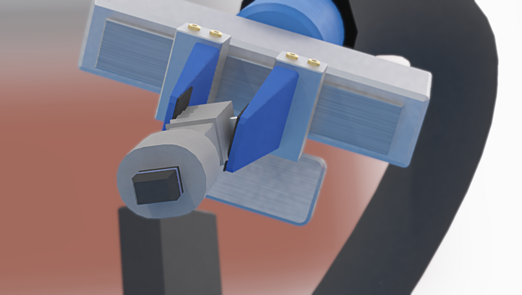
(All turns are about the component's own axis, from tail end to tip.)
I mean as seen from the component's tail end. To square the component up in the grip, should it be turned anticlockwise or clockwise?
Anticlockwise
